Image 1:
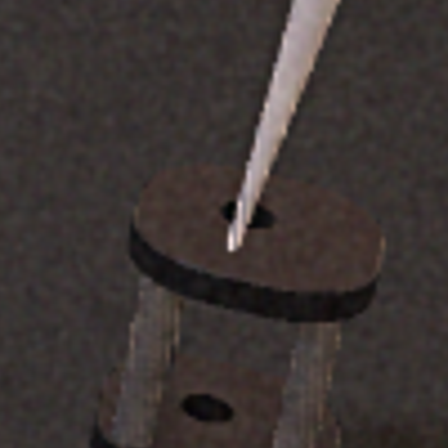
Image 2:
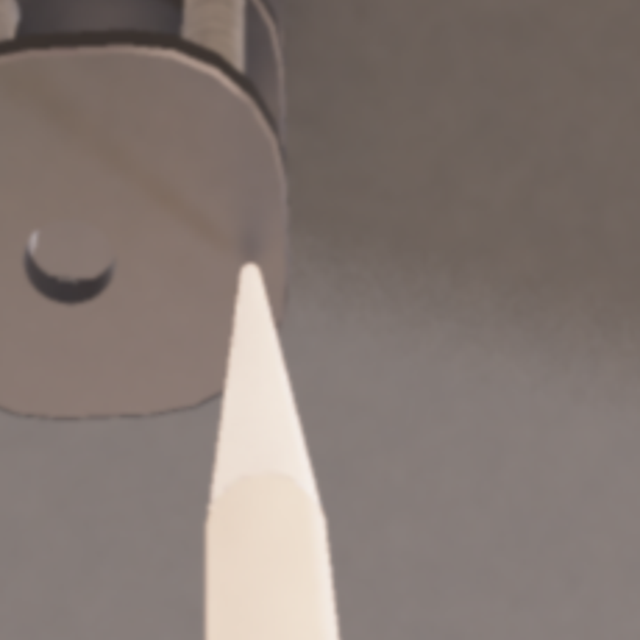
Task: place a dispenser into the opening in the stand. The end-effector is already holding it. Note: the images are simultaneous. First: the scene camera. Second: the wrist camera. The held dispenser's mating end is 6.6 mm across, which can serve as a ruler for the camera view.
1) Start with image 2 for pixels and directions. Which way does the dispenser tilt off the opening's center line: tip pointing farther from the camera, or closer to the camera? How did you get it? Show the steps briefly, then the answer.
Tip at [250, 272]
50 mm back along its center line: [265, 516]
If it were straight, that would be at [248, 599]
The difference has a component of 81.7 px closer to the camera
At about 14.92 px/mm, that's 81.7 / 14.92 = 5.5 mm
Its back end leans asin(5.5 / 50) = 6° that way, so its tip points farther from the camera
Answer: farther

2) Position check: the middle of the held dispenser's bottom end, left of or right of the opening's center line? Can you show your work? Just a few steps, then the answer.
Tip at [250, 272], opening at [69, 262]
Gap along the axis ≈ 2.0 mm
Pushed straight in, it lands at [250, 262]
Its miss has a component of 180.1 px right
Scale that way ≈ 13.03 px/mm
Offset = 180.1 / 13.03 = 13.8 mm
Answer: right

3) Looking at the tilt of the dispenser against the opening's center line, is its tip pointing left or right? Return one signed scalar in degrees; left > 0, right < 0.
1
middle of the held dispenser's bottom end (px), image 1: [231, 248]
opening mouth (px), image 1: [248, 215]
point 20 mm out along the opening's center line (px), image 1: [278, 70]
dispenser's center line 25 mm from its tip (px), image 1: [292, 69]
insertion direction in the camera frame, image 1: [-0.12, 0.91, 0.40]
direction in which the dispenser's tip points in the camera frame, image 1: [-0.22, 0.87, 0.44]
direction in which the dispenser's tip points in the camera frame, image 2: [0.00, -0.30, 0.95]
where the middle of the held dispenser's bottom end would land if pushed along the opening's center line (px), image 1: [228, 263]
